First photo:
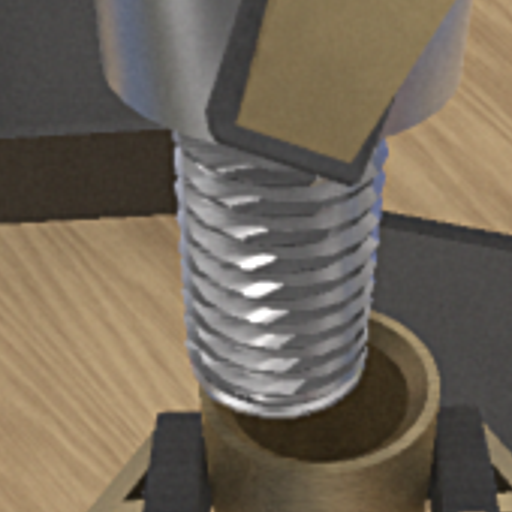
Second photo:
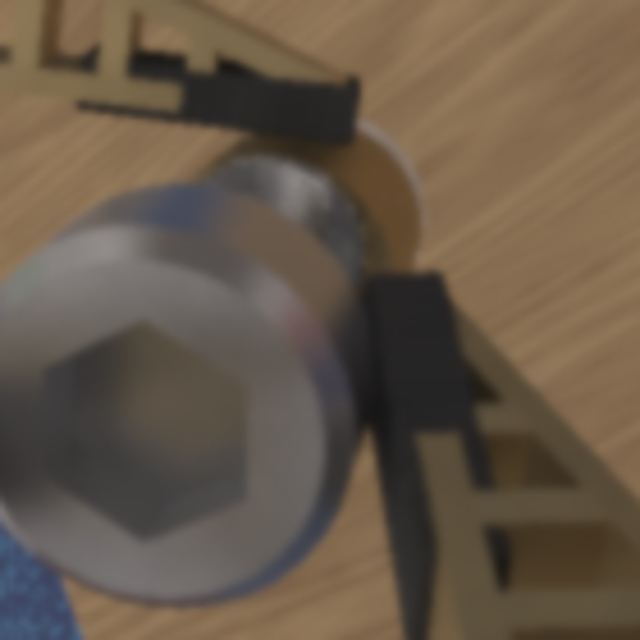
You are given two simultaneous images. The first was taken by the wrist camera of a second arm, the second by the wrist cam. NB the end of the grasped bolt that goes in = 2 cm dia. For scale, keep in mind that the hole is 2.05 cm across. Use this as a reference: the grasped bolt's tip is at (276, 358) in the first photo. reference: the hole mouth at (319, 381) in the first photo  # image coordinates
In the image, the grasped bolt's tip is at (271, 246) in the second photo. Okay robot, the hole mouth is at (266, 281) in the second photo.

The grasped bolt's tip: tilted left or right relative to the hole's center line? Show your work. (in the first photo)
Tip at (276, 358)
20 mm back along its center line: (279, 207)
If it were straight, that would be at (270, 209)
The difference has a component of 9.1 px right
At about 10.32 px/mm, that's 9.1 / 10.32 = 0.9 mm
Its tail end leans asin(0.9 / 20) = 3° that way, so its tip points left
Answer: Left
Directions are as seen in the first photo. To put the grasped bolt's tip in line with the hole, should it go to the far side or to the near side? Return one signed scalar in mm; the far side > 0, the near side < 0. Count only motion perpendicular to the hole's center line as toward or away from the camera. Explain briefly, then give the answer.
The first photo: tip at (276, 358), hole at (319, 381)
The second photo: tip at (271, 246), hole at (266, 281)
Let g be the gap along the axis, d the offset away from the first photo's camera, and s the offset to the right in the first photo
s ≈ -4.7 mm
In the first photo it looks 2.5 mm out along the axis: 0.71 g + 0.71 d + 0.02 s = 2.5
In the second photo it looks -1.9 mm across the axis (right is positive): 0.87 d + 0.5 s = -1.9
Solving: g = 3.1 mm, d = 0.5 mm
Answer: -0.5
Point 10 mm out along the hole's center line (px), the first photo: (319, 314)
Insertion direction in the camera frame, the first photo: [0.00, 0.68, 0.73]
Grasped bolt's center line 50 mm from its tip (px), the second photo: (146, 429)
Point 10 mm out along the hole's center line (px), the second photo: (246, 306)
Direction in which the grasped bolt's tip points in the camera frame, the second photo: [0.25, -0.29, 0.92]
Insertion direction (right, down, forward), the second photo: [0.26, -0.25, 0.93]
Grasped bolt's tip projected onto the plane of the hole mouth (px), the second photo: (276, 239)
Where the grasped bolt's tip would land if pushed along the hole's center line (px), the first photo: (277, 378)
